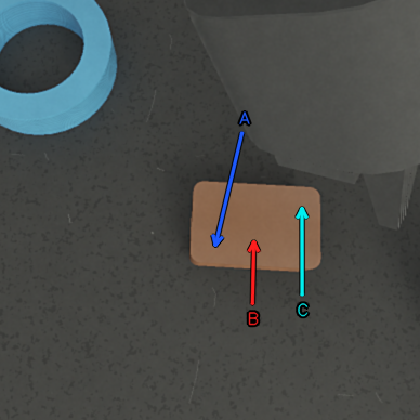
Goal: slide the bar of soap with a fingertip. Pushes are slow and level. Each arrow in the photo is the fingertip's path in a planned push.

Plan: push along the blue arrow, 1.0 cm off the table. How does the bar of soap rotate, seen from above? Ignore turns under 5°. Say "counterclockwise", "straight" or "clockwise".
counterclockwise

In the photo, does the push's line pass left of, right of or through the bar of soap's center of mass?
Left of it

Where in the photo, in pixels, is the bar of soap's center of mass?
(252, 227)

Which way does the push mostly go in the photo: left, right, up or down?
down

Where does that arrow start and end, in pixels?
From (241, 133) to (215, 245)
